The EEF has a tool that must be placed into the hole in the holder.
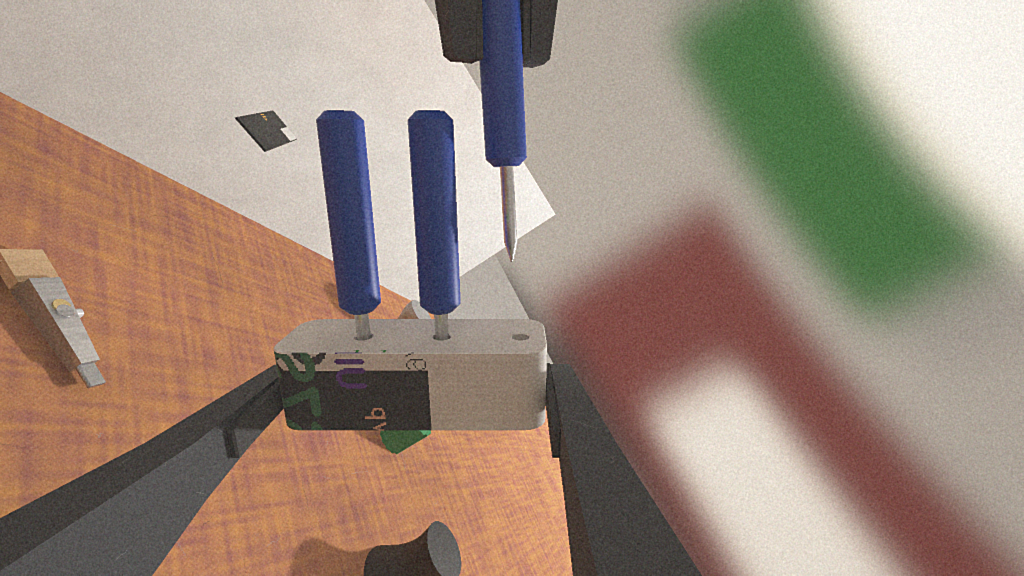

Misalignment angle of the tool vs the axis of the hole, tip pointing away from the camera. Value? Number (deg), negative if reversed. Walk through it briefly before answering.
If it were straight, the tool would be seen about 76° from end-on
It's seen about 81° from end-on
Its tail end leans 81 - 76 = 5° away from the camera, so its tip points towards the camera
Final answer: -5
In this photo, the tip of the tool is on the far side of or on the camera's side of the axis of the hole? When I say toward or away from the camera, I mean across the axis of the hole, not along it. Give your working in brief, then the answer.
Tip at (511, 261), hole at (520, 336)
Gap along the axis ≈ 19.6 mm
Pushed straight in, it lands at (511, 327)
Its miss has a component of 8.6 px away from the camera
Scale that way ≈ 1.39 px/mm
Offset = 8.6 / 1.39 = 6.2 mm
Final answer: Far side
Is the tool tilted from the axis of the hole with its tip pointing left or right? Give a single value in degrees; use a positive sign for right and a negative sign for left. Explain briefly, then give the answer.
Tip at (511, 261)
50 mm back along its center line: (501, 64)
If it were straight, that would be at (510, 60)
The difference has a component of 10.2 px left
At about 4.06 px/mm, that's 10.2 / 4.06 = 2.5 mm
Its tail end leans asin(2.5 / 50) = 3° that way, so its tip points right
Final answer: 3
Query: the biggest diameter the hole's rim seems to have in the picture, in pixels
17
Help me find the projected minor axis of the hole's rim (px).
7
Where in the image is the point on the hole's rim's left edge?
(511, 336)
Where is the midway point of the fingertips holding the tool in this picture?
(497, 63)
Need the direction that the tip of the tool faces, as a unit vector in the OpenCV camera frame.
[0.05, 0.97, 0.22]
